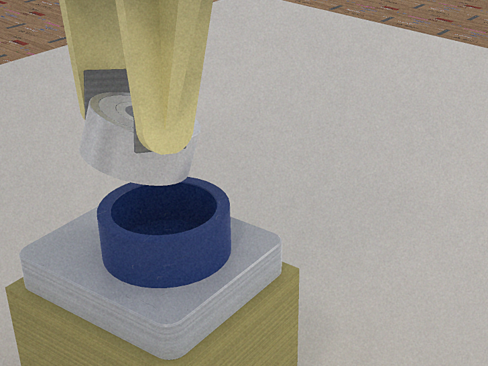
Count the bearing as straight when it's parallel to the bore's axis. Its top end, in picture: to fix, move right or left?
left
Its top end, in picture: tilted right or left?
right
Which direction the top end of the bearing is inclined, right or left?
It is inclined to the right.
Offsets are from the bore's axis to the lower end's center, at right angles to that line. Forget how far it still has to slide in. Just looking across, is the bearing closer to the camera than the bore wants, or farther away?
closer
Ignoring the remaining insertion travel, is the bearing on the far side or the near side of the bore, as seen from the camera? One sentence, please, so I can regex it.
It is on the near side.
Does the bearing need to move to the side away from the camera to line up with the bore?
Yes
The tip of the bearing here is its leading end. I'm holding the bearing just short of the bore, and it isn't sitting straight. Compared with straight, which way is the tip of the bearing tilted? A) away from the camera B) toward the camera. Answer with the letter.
B
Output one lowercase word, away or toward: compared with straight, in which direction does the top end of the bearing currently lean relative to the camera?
away
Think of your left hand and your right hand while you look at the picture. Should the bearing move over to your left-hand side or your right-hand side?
It should move over to the right-hand side.
